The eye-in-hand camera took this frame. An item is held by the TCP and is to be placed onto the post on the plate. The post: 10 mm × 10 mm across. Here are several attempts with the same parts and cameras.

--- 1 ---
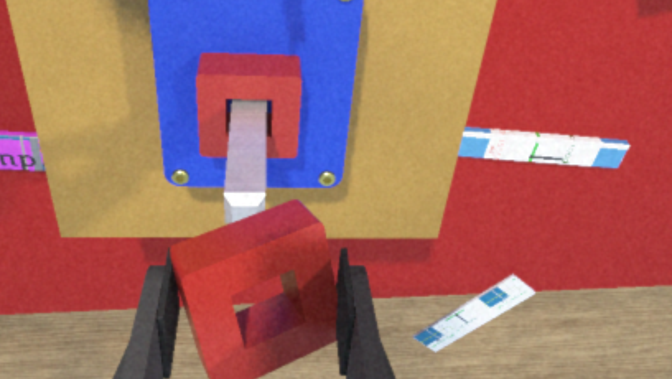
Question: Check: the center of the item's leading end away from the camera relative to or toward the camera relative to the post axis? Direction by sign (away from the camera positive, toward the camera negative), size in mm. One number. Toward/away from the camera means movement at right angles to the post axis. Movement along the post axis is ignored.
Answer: -1.2
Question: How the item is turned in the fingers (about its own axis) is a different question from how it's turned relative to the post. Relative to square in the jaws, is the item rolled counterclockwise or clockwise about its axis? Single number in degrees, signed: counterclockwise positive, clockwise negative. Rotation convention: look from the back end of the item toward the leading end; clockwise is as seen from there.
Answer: +13
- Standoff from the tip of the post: 21.1 mm

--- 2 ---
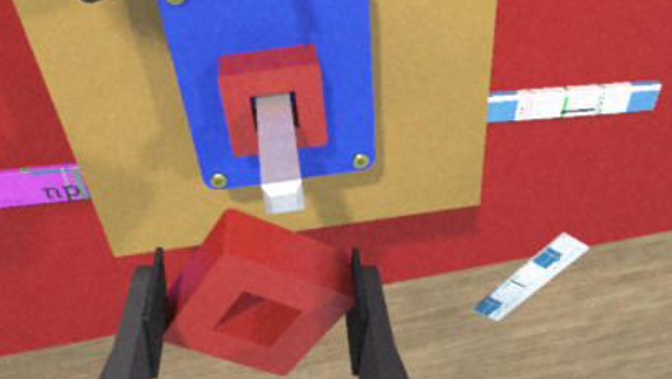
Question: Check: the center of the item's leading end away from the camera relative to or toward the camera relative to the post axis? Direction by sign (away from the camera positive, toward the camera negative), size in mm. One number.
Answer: -2.2
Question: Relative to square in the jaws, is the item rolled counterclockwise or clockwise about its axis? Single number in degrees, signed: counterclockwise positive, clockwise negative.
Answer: -28
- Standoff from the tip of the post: 23.7 mm

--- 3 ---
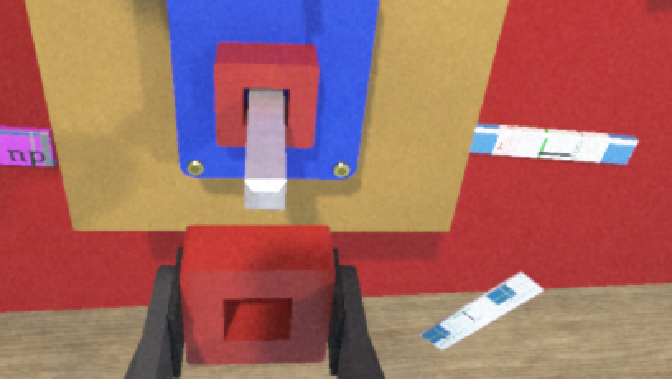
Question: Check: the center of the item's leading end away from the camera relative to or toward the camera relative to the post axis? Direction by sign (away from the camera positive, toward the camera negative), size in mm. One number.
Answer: +1.1
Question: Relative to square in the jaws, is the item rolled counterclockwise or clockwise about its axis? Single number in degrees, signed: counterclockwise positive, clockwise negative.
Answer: 0
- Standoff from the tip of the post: 22.0 mm

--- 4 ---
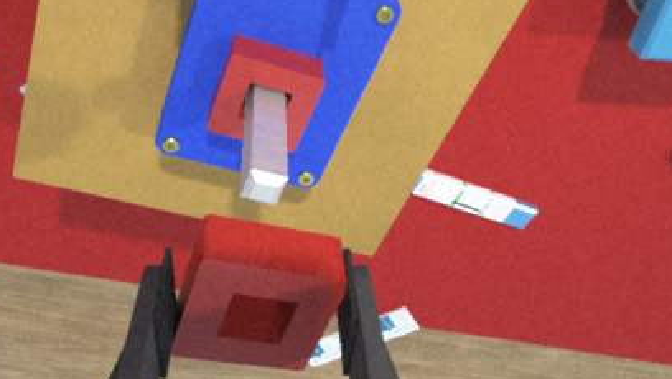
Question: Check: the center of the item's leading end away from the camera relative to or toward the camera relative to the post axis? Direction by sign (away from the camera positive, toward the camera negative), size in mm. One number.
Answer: -4.2
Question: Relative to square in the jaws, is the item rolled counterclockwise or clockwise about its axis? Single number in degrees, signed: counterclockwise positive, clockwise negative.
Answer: -15
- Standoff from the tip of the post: 30.7 mm
